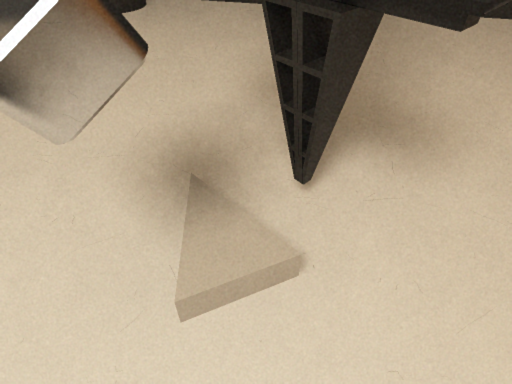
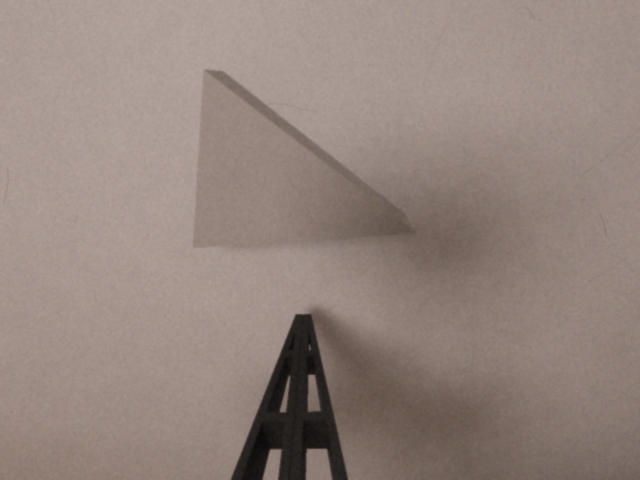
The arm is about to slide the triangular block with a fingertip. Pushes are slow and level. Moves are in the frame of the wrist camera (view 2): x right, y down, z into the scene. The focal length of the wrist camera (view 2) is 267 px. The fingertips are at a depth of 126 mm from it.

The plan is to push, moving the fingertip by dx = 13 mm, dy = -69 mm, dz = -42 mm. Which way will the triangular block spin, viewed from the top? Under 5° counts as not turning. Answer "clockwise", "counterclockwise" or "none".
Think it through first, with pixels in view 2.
The push goes from (303, 318) to (336, 139).
In view 2, it goes mostly up.
The center of mass is at (279, 186). Projected to the push's height, it's at (278, 190).
The push's line passes right of the center of mass.
Pushing up, right of the center of mass, turns it counterclockwise.
Answer: counterclockwise
